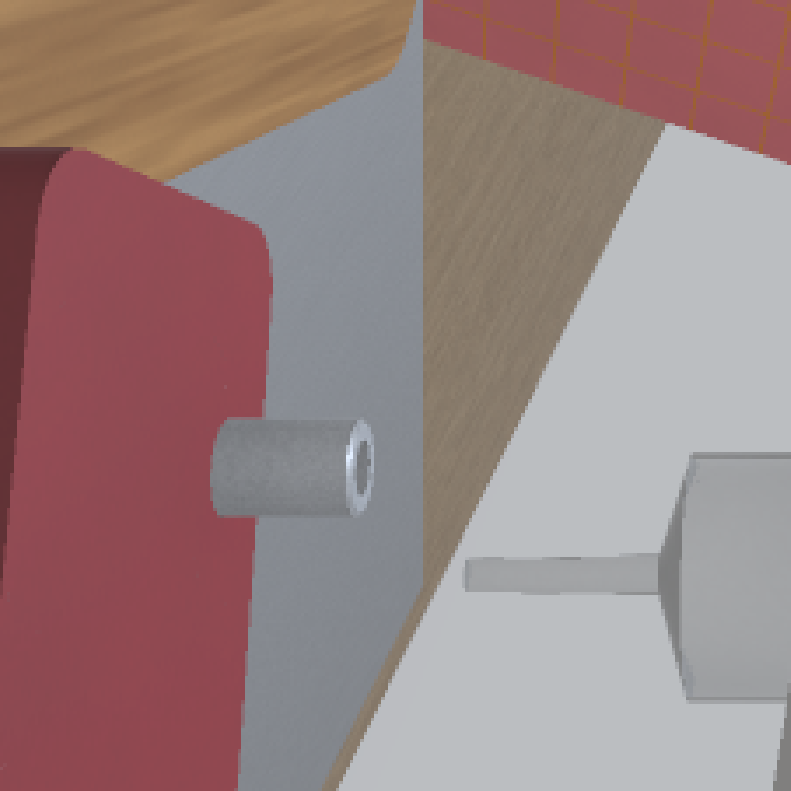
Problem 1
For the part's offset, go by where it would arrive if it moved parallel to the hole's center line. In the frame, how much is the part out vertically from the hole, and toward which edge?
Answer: 9.7 mm, toward the bottom edge
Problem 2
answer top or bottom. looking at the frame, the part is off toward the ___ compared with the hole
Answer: bottom
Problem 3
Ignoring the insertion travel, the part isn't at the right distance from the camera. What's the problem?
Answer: It's too far from the camera.
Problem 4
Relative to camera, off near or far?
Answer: Far
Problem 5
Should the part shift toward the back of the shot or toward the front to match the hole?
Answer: Toward the front
